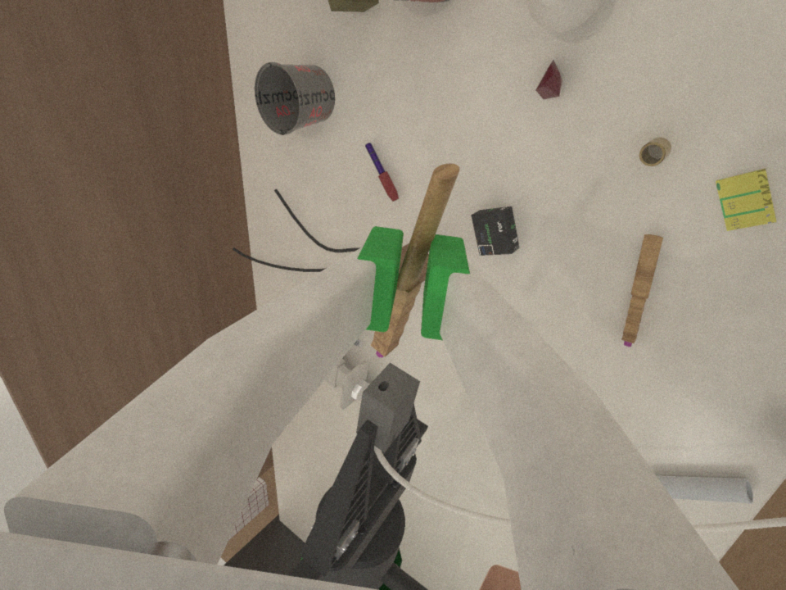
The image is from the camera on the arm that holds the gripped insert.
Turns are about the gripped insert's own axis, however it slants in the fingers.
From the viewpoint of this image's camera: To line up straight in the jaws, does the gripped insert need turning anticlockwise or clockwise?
anticlockwise
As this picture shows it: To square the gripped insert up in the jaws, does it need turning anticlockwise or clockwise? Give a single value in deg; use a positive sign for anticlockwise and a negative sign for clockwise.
31
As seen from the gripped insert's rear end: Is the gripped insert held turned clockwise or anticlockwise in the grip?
clockwise
